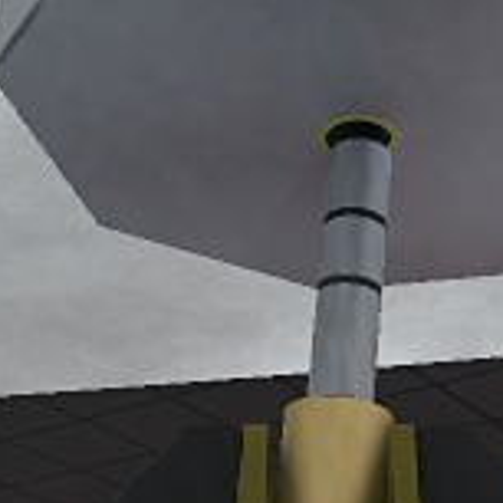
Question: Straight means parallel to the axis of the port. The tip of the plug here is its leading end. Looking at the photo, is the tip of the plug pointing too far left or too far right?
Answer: It's pointing too far right.
